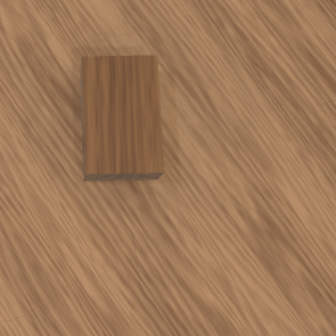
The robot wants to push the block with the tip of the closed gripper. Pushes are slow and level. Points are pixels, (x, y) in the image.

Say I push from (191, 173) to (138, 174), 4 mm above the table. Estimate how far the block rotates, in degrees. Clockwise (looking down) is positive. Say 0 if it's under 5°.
27
